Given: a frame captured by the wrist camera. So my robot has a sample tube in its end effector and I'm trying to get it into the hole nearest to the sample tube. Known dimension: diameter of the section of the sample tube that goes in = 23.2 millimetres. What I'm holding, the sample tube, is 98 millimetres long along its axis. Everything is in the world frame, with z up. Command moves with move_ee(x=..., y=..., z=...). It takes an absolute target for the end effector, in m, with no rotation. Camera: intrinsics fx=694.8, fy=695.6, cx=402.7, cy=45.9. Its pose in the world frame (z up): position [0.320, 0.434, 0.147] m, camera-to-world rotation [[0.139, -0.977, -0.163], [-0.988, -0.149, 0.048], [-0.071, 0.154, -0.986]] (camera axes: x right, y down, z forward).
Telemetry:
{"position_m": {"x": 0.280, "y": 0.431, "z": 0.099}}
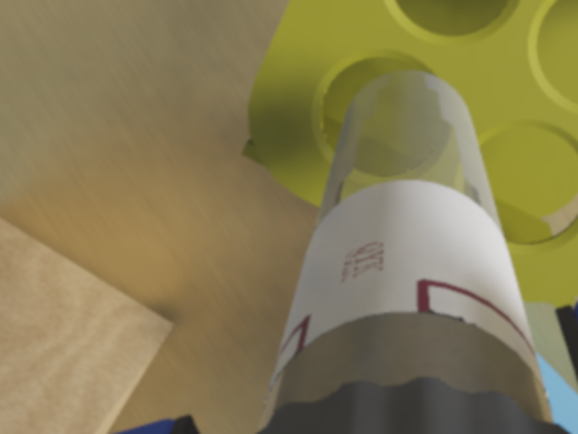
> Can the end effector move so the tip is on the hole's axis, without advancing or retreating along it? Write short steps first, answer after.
Now at {"x": 0.280, "y": 0.431, "z": 0.099}
Move by {"x": -0.003, "y": 0.006, "z": 0.000}
x: 0.280 - 0.003 = 0.277
y: 0.431 + 0.006 = 0.437
z: 0.099 + 0.000 = 0.099
Final answer: move_ee(x=0.277, y=0.437, z=0.099)

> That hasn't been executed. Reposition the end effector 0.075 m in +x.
move_ee(x=0.355, y=0.431, z=0.099)
